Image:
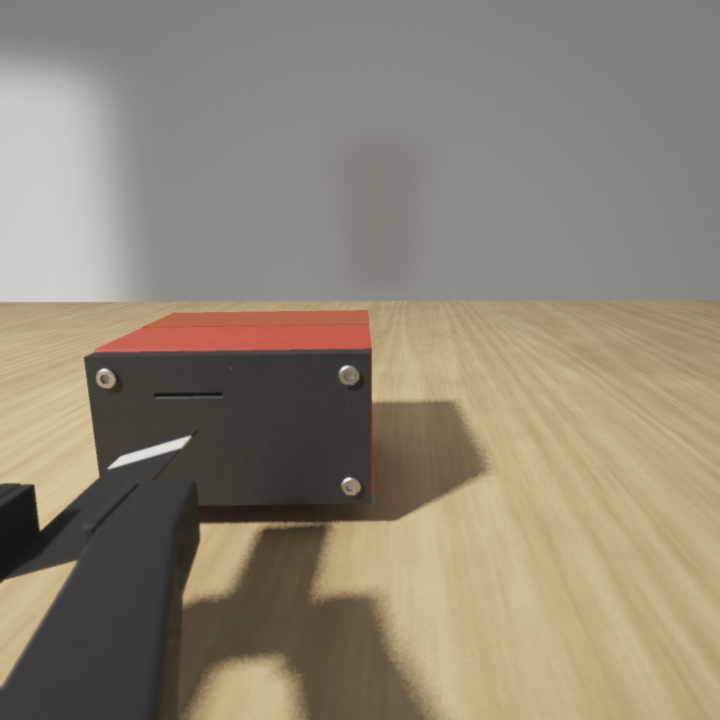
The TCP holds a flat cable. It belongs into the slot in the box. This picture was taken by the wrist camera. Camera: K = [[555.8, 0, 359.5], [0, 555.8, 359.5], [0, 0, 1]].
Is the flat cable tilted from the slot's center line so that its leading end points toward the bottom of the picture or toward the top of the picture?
up
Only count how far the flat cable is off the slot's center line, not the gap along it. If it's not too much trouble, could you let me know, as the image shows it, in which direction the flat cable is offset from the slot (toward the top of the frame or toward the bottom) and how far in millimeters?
Toward the bottom of the frame, 4.4 mm
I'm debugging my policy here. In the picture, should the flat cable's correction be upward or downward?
Upward
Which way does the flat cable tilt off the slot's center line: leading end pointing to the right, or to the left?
right
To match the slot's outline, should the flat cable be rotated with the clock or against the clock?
with
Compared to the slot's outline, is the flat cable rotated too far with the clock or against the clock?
against
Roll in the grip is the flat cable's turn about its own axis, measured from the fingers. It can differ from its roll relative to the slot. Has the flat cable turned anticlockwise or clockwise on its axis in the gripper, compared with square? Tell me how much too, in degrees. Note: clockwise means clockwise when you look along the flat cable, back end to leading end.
anticlockwise, 17°
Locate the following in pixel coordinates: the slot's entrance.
x=188, y=395
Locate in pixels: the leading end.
x=163, y=440
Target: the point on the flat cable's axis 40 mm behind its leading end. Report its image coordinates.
x=61, y=542
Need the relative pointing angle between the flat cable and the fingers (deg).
6°
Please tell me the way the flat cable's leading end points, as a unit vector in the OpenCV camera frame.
[0.05, -0.26, 0.97]
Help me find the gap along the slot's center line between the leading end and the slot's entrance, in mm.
19.8 mm
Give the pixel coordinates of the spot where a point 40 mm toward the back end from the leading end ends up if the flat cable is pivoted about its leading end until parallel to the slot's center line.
x=74, y=536
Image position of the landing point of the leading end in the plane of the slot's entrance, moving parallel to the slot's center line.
x=189, y=411
